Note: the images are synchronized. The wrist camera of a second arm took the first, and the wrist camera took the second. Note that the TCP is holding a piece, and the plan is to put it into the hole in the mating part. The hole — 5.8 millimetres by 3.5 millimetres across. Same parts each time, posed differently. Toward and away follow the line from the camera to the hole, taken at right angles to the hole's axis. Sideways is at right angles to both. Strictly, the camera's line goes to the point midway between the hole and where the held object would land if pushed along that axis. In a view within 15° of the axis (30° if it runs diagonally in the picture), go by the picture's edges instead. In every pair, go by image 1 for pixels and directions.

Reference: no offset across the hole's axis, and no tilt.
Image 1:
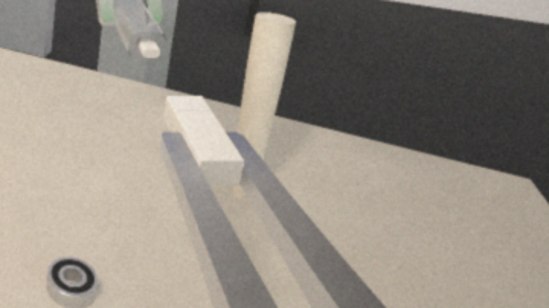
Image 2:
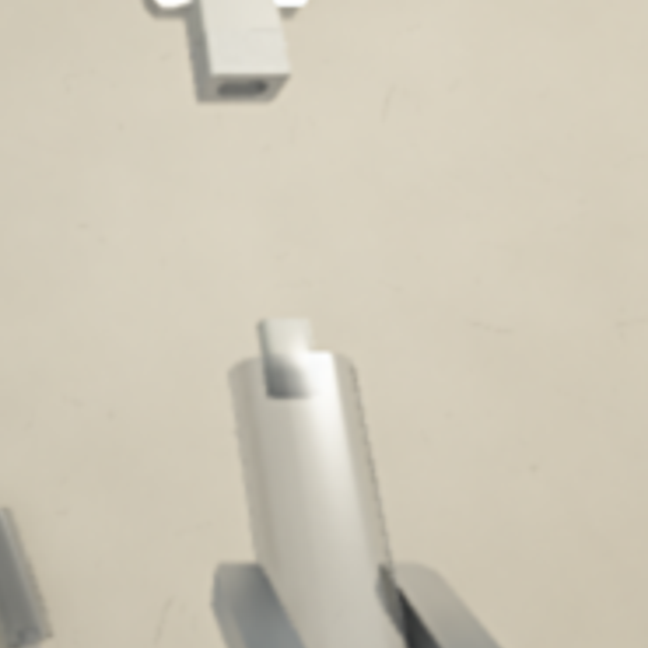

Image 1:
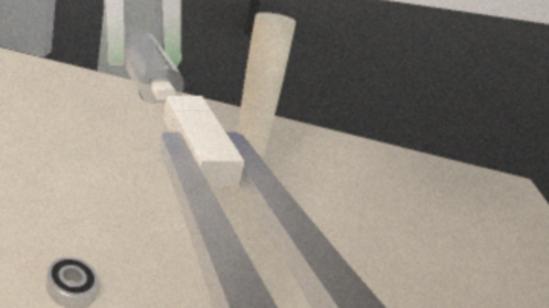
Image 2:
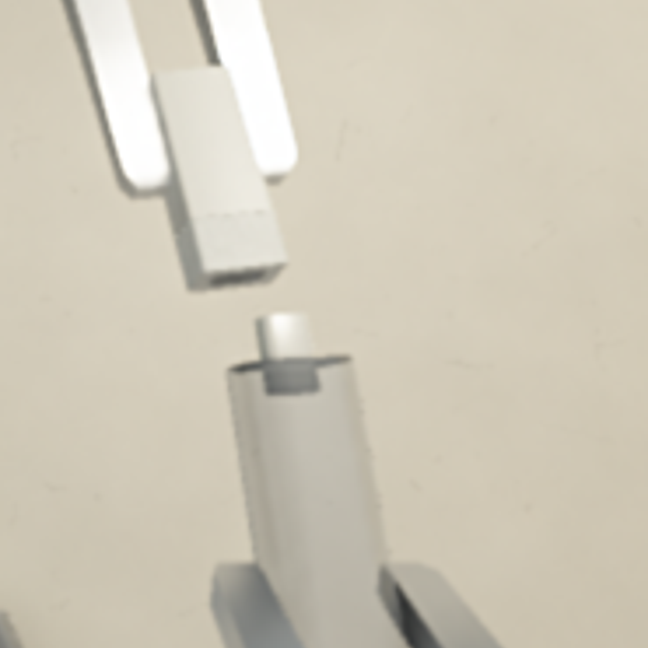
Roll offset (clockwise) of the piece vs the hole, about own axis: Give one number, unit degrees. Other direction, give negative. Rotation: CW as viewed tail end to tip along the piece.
4

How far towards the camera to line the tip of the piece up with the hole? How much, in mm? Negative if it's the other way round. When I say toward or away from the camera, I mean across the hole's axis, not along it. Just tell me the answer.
-2

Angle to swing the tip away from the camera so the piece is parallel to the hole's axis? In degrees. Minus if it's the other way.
9

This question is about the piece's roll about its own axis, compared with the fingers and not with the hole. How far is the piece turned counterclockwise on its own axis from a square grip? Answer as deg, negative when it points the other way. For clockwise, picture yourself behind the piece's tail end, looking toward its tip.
-5

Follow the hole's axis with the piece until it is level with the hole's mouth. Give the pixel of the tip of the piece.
(171, 105)

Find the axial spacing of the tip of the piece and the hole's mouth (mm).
5

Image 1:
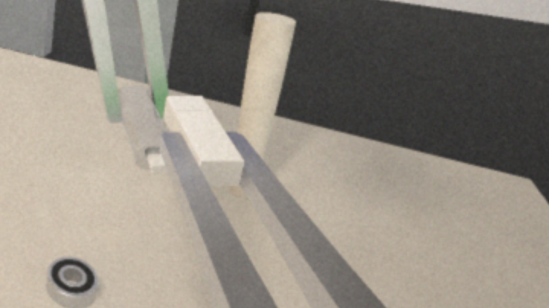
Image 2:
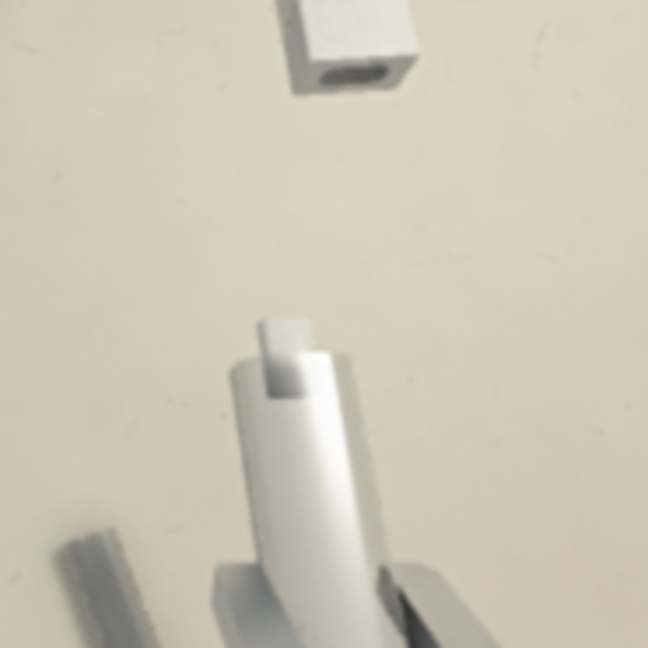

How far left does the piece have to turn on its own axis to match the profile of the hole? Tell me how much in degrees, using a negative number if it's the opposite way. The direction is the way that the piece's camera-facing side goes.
-1

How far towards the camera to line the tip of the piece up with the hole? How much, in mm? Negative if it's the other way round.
28

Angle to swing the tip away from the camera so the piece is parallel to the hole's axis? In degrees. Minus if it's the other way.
-2

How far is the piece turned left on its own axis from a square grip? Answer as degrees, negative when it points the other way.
-5

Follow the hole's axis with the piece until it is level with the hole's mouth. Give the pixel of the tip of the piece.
(174, 203)

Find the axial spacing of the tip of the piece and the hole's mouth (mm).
14

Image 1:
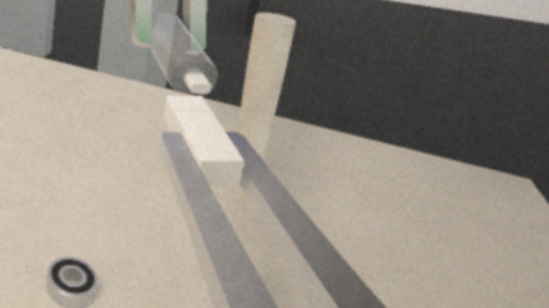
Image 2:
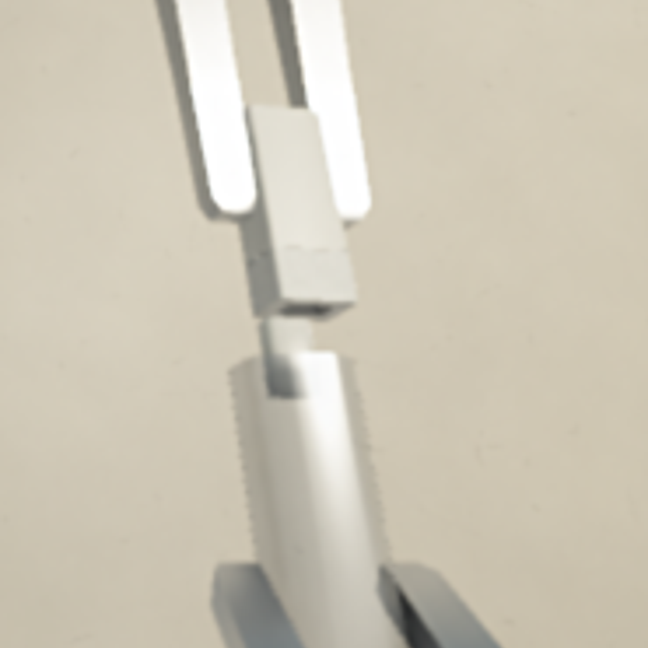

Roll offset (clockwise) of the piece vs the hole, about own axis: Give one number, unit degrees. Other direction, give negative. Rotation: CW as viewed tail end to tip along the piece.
-3

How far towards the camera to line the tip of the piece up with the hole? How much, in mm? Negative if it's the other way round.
0

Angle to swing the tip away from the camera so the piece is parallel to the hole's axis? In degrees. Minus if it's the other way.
0

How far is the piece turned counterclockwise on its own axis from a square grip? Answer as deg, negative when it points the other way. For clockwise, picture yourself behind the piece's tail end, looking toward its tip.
-6

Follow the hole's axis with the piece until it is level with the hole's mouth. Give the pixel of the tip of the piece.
(205, 95)

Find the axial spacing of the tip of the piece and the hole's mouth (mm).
3
